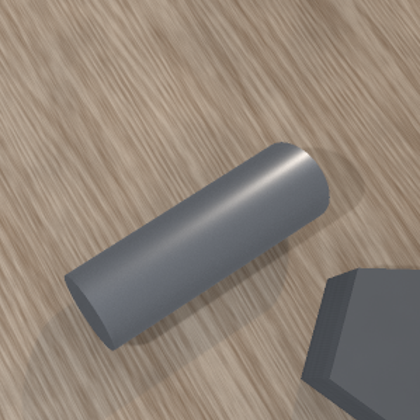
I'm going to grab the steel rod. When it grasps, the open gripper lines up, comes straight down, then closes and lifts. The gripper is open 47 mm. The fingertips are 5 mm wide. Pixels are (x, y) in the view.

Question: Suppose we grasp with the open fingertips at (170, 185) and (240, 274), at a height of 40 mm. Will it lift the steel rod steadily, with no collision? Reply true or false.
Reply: false
